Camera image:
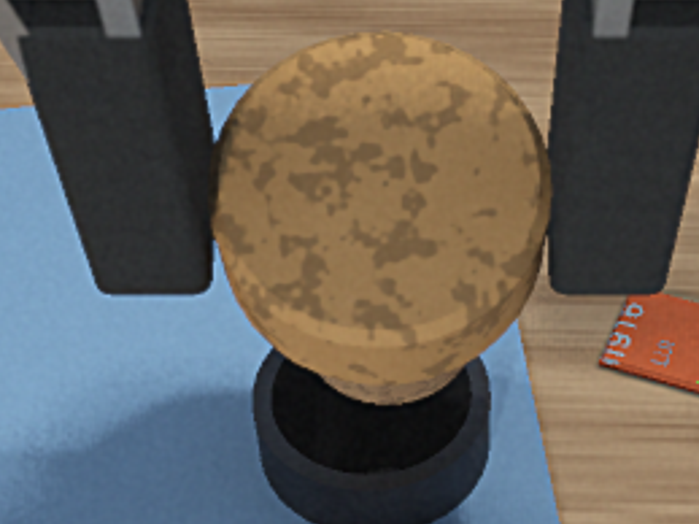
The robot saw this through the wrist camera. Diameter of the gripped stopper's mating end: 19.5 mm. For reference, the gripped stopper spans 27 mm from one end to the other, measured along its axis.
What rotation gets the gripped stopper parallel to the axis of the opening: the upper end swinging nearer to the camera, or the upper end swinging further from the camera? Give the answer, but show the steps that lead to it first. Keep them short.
If it were straight, the gripped stopper would be seen about 43° from end-on
It's seen about 24° from end-on
Its upper end leans 43 - 24 = 19° nearer to the camera, so its leading end points further from the camera
=> further
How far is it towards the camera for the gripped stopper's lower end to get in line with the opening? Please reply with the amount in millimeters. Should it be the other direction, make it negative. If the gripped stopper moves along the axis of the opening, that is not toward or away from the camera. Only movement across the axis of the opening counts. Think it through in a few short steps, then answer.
Leading end at (388, 317), opening at (371, 393)
Gap along the axis ≈ 10.2 mm
Pushed straight in, it lands at (392, 388)
Its miss has a component of 4.5 px further from the camera
Scale that way ≈ 7.72 px/mm
Offset = 4.5 / 7.72 = 0.6 mm
=> 0.6
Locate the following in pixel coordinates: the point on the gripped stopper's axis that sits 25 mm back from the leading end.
(379, 189)
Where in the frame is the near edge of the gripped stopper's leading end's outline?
(394, 403)
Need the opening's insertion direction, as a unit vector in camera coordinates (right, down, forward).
[0.02, 0.52, 0.86]
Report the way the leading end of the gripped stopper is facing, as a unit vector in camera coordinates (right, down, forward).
[0.00, 0.21, 0.98]
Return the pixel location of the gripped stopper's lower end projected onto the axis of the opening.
(366, 323)
